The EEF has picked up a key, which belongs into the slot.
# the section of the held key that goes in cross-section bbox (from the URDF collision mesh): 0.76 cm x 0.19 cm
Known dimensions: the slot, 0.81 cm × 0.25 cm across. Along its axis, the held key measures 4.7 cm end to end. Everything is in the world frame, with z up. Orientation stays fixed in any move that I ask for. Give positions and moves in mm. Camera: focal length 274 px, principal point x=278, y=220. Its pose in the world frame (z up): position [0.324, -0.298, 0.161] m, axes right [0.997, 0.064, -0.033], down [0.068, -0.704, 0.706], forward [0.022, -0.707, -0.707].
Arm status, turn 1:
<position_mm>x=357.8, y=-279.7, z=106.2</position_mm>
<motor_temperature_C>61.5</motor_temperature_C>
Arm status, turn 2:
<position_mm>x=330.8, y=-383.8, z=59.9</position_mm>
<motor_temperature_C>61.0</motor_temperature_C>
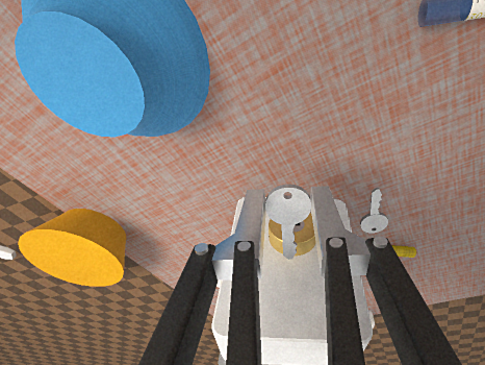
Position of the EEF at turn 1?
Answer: x=357.8, y=-279.7, z=106.2

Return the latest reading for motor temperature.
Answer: 61.0 C
